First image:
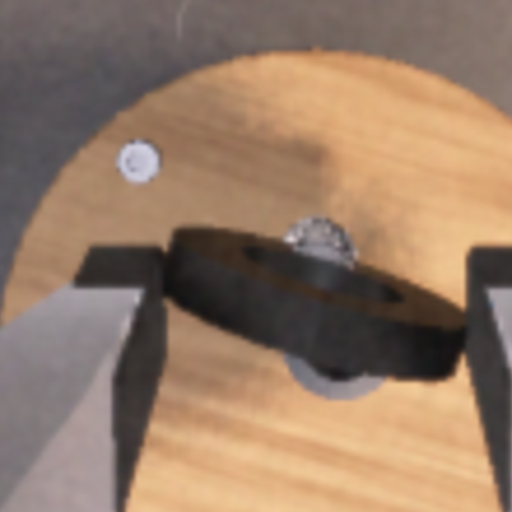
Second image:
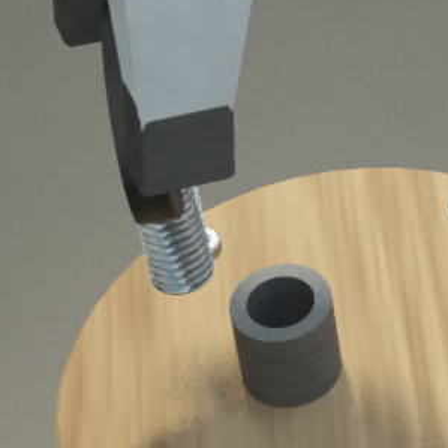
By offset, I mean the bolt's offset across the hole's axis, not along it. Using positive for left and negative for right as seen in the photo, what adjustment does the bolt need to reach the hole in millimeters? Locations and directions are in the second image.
-13.9 mm

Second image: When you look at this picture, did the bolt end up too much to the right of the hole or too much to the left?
left

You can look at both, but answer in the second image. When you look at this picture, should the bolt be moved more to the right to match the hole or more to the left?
right

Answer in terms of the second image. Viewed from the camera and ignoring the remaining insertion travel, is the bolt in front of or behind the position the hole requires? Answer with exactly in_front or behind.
in_front

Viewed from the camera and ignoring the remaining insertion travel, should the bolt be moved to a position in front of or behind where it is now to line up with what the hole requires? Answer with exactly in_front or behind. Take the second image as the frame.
behind

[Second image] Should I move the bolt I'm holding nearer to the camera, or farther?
I should move it farther.

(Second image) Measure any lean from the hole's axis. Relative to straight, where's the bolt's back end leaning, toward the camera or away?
It's leaning away from the camera.

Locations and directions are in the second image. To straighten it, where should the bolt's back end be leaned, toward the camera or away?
It should be leaned toward the camera.

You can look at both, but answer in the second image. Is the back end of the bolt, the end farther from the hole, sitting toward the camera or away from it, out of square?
Away from it
